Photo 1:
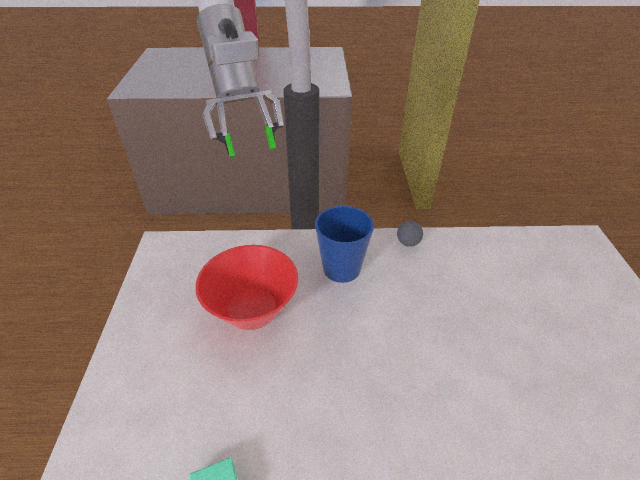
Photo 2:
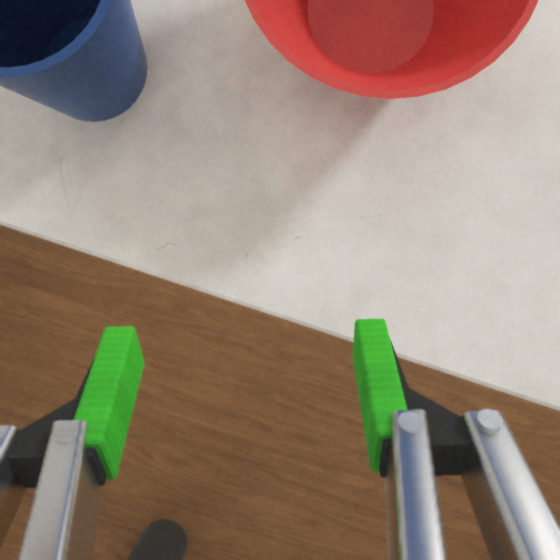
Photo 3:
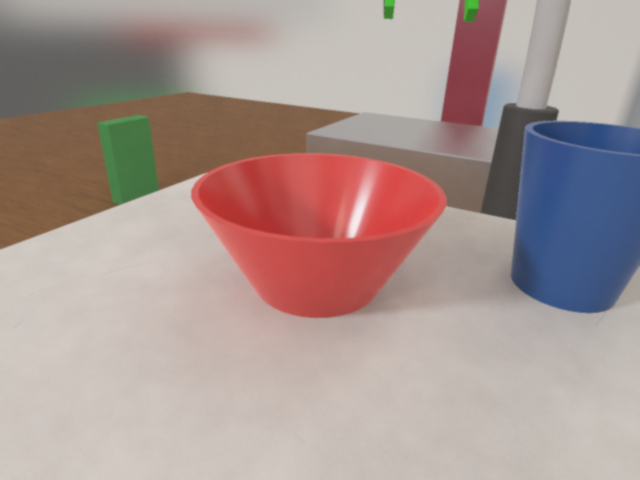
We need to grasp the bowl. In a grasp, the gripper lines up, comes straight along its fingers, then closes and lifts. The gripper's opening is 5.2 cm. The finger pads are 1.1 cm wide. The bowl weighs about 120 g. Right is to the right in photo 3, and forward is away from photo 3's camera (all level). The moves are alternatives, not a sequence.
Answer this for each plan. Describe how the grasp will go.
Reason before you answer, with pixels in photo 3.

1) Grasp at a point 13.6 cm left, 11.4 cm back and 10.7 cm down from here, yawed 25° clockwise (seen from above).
Open fingertips: (191, 192) and (254, 211)
Their height above the table: 3.6 cm
Way in: clear.
The fingers overlap it by 3.2 cm from their tips.
Width at the pads: 1.8 cm
Once gripped, the pads press on it about 15° from head-on.
Weight: about 120 g
Center of mass: (317, 240)
That's more twist than the pads can resist.
Answer: It swings in the fingers, since they grip too far from its center of mass.

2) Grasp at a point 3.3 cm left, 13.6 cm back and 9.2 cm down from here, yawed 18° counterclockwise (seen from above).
Open fingertips: (355, 197) and (446, 194)
Their height above the table: 5.1 cm
Way in: clear.
The fingers overlap it by 1.3 cm from their tips.
Width at the pads: 0.7 cm
Once gripped, the pads press on it about 15° from head-on.
Weight: about 120 g
Center of mass: (317, 240)
That's more twist than the pads can resist.
Answer: It swings in the fingers, since they grip too far from its center of mass.
